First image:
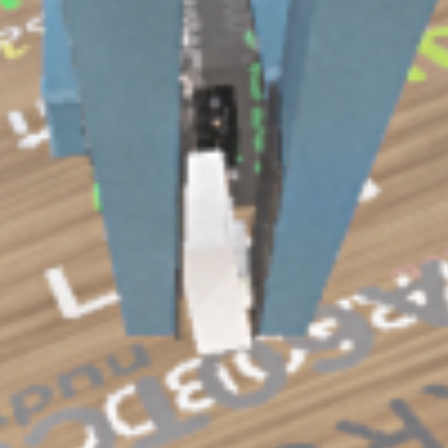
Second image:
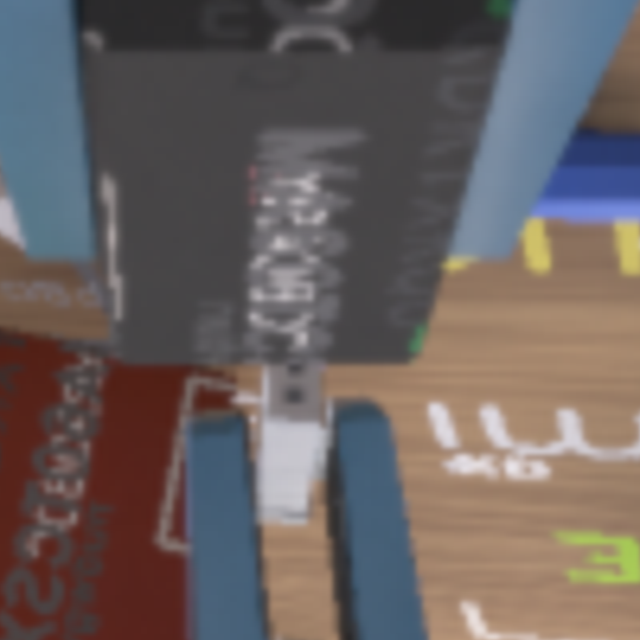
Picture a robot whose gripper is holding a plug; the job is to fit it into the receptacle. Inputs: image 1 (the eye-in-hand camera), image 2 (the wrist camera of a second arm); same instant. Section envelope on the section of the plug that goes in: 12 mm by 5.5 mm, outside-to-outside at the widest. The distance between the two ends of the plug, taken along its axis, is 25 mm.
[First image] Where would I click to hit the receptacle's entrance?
(216, 127)
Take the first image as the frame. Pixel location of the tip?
(207, 195)
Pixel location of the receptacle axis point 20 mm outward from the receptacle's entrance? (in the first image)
(223, 192)
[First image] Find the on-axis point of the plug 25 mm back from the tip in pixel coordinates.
(215, 300)
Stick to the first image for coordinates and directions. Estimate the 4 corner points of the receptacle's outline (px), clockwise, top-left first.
(191, 88), (234, 83), (241, 165), (199, 169)
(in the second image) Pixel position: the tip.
(295, 365)
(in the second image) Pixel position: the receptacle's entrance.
(334, 256)
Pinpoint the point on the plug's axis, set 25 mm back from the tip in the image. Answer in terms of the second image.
(282, 462)
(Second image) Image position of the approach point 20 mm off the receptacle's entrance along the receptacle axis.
(318, 356)
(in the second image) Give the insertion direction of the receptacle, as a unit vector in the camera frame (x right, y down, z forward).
[-0.03, -0.47, -0.88]
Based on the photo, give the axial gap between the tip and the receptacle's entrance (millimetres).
21 mm
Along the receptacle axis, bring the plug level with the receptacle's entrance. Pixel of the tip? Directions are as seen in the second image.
(309, 261)
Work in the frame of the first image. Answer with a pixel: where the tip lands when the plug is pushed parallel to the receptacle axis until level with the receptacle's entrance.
(201, 126)
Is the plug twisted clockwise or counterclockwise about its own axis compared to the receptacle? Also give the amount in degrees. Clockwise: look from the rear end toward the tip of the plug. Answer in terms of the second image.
Counterclockwise, 4.8 deg
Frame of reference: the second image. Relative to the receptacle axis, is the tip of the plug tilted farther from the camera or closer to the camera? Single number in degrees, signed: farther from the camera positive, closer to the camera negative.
0.0
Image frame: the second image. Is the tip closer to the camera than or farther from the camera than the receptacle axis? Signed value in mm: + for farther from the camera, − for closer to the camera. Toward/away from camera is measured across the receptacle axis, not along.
-1
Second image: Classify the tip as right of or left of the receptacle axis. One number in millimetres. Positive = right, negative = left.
-2
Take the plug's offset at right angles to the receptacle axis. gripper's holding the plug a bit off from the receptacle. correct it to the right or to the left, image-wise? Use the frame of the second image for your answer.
to the right
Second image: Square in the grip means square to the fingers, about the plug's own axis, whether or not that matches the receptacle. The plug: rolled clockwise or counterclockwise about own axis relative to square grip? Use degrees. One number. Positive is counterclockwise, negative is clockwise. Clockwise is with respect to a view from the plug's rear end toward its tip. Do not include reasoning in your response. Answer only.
+11.1
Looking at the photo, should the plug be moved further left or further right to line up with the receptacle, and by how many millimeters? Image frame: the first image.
Further right, 2 mm
